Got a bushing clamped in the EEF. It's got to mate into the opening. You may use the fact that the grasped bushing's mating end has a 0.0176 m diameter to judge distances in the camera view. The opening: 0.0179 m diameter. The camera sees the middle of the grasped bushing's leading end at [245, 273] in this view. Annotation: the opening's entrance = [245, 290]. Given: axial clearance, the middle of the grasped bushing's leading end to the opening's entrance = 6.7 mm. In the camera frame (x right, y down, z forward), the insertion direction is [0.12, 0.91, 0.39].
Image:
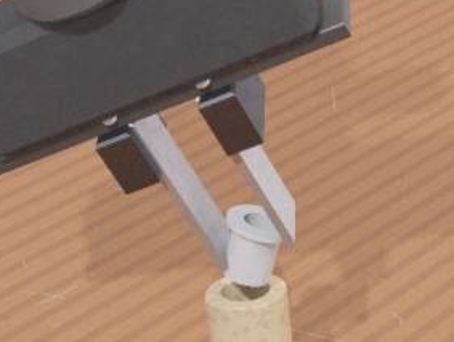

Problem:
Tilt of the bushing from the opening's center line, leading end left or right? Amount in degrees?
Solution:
Left, 19°
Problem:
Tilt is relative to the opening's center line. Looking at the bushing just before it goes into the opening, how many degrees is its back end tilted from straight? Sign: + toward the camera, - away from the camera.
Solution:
+4°
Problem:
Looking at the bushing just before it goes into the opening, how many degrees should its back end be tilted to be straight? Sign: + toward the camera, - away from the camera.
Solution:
-4°
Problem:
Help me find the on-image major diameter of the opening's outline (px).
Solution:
50 px
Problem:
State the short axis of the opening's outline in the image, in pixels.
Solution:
22 px
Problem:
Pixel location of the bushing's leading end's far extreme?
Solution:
[244, 261]
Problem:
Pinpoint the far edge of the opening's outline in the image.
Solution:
[244, 279]
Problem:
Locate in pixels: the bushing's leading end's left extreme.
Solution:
[221, 269]
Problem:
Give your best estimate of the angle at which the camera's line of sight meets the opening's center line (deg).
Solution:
64°
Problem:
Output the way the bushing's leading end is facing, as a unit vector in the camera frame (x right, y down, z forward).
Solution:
[-0.22, 0.87, 0.43]
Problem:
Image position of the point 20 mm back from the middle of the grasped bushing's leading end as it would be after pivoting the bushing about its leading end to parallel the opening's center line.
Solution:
[239, 222]
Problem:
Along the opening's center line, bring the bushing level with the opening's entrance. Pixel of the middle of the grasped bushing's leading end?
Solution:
[247, 290]
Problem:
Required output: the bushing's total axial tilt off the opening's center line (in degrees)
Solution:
20°
